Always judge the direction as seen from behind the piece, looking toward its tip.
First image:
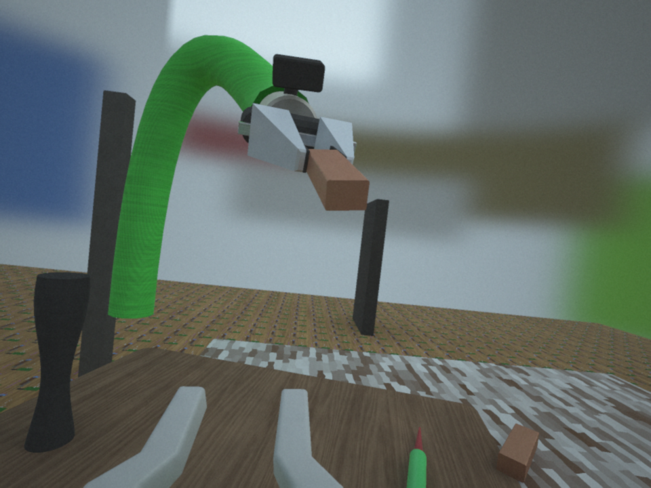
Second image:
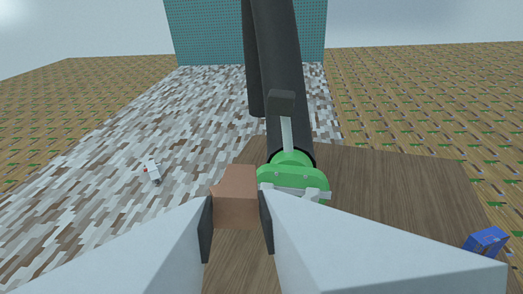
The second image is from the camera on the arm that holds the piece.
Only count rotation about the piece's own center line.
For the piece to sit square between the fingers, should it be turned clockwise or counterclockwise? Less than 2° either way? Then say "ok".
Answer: counterclockwise

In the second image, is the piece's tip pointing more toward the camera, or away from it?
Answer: away
